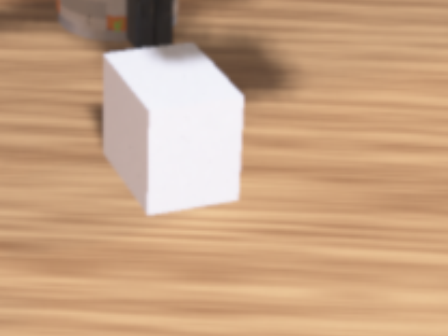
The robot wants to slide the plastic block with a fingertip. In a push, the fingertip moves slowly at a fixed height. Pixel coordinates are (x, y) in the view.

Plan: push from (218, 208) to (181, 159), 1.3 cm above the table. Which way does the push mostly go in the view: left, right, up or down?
up

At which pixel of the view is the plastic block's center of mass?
(170, 126)

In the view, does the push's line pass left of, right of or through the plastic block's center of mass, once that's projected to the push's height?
Through it

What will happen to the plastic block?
It slides along with almost no turn.
